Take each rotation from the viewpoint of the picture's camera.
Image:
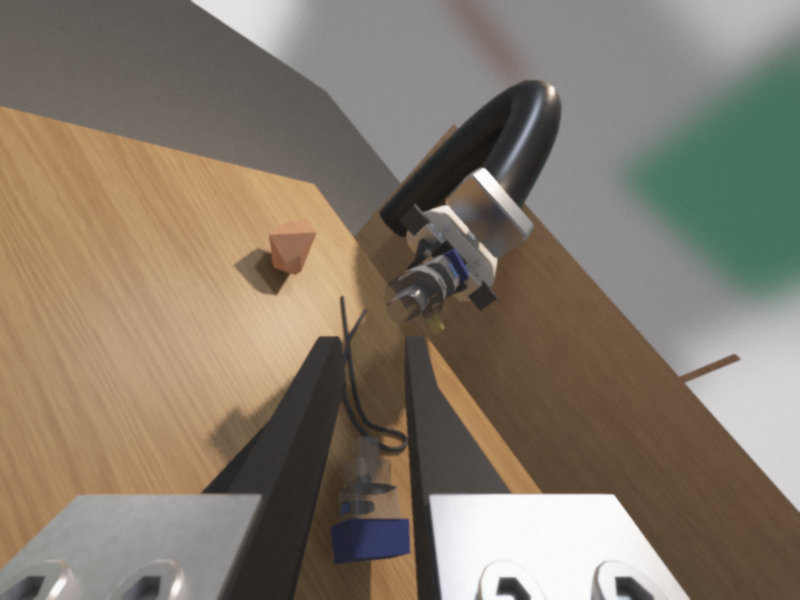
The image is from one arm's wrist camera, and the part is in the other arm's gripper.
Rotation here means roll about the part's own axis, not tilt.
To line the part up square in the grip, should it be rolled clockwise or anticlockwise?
anticlockwise
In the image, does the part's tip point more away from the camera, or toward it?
toward
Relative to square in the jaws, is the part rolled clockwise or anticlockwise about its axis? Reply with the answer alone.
clockwise
